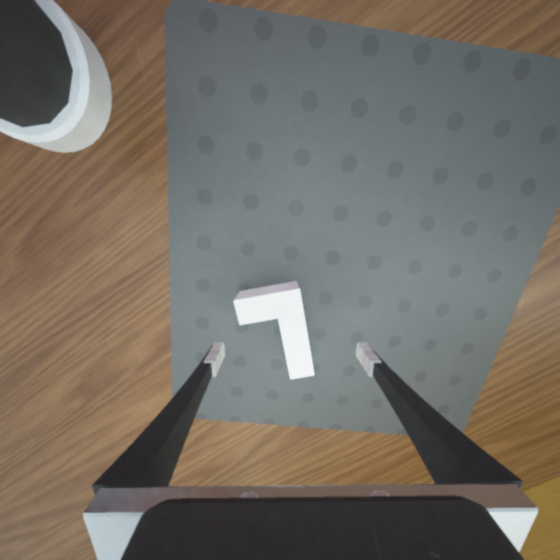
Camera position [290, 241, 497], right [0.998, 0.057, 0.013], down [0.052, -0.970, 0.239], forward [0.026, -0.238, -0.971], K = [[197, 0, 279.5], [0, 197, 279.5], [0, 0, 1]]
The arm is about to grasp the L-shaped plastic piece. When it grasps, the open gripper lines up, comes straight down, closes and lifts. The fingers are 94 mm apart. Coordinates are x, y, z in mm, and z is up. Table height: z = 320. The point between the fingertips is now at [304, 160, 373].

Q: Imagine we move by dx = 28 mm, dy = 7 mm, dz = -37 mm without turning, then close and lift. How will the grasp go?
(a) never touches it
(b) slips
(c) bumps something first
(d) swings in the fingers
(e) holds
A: c
